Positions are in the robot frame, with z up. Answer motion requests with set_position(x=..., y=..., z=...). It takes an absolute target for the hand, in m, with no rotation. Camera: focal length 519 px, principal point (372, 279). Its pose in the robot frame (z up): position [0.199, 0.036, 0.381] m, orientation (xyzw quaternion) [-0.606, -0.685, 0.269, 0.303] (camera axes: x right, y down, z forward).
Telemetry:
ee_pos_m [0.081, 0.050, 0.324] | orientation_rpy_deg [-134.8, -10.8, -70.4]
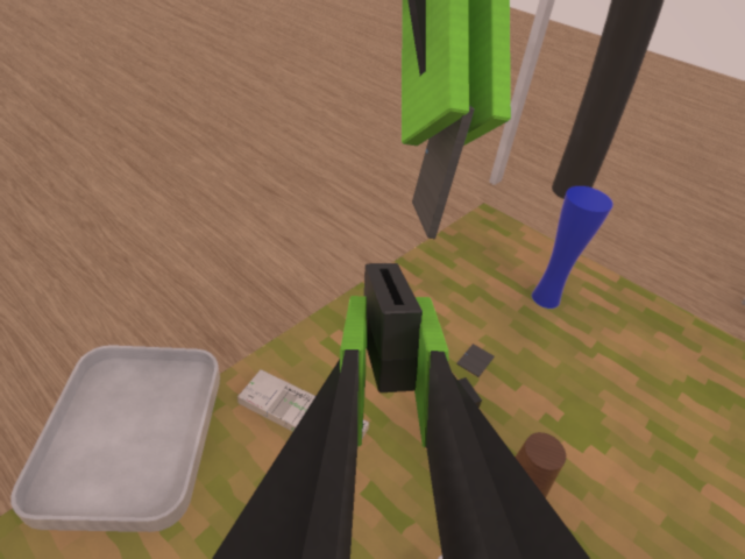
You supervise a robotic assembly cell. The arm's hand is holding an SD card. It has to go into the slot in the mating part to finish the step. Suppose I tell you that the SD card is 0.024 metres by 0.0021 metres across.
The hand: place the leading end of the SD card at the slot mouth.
set_position(x=0.089, y=0.044, z=0.307)
